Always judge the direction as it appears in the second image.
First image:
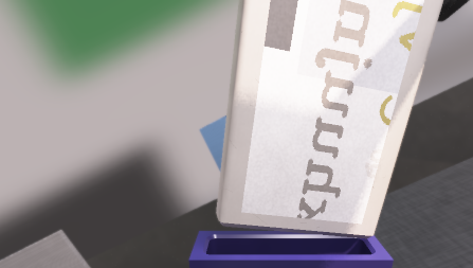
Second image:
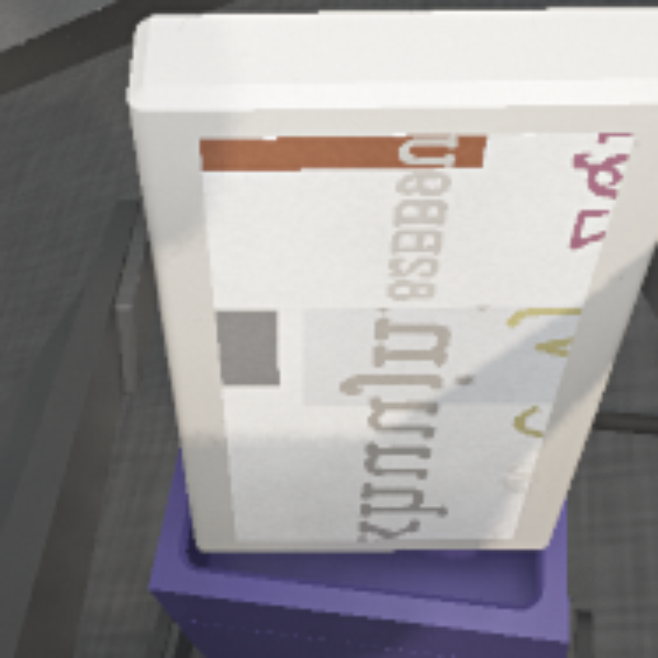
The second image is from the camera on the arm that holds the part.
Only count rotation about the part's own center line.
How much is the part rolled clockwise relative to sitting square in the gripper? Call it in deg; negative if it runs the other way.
0.0
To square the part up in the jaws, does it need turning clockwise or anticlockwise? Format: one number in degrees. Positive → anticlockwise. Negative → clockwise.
0.0
